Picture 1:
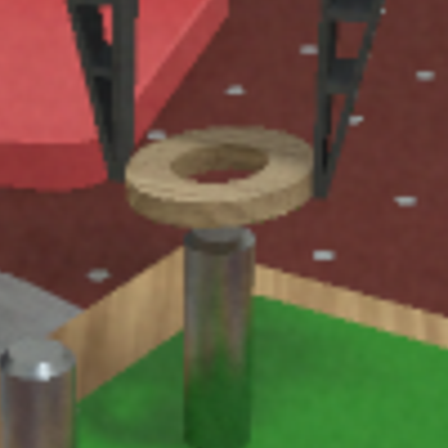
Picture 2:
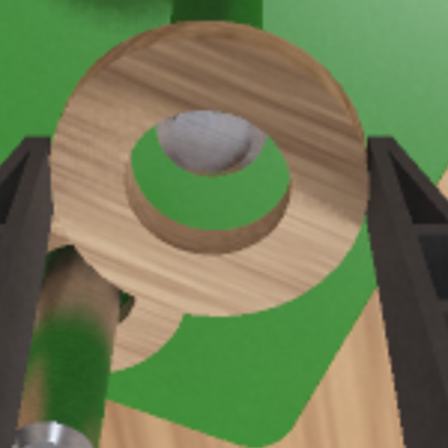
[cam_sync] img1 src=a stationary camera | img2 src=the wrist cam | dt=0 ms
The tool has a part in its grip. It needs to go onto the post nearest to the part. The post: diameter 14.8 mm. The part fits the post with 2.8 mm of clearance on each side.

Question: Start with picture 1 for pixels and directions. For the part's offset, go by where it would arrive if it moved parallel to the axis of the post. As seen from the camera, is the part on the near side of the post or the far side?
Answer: far
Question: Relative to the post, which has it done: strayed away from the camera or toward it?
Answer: away
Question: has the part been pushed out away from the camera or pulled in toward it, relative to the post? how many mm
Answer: pushed out away from the camera, 1.3 mm
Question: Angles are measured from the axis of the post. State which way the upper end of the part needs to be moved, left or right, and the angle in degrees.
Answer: Right, 4 degrees
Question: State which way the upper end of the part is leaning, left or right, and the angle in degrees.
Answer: Left, 4 degrees
